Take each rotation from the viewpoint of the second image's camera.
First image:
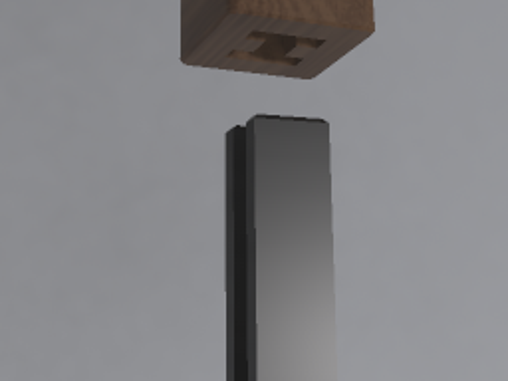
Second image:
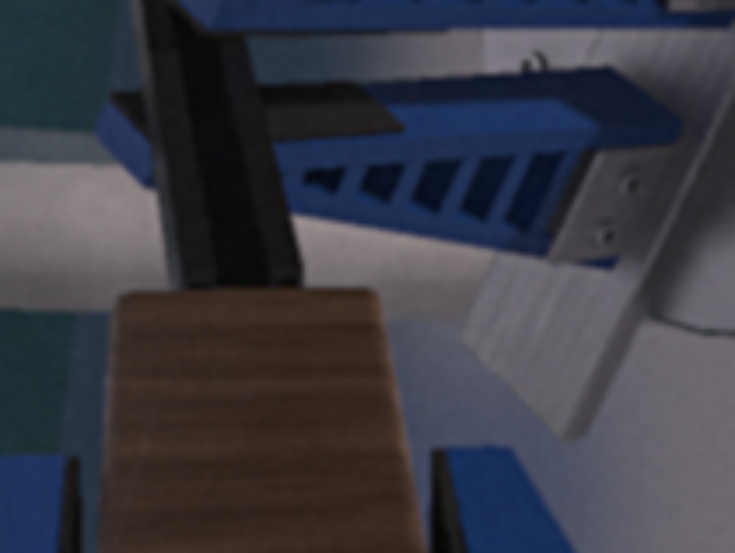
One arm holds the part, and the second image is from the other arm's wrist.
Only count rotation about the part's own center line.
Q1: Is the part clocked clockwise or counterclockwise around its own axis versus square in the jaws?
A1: counterclockwise
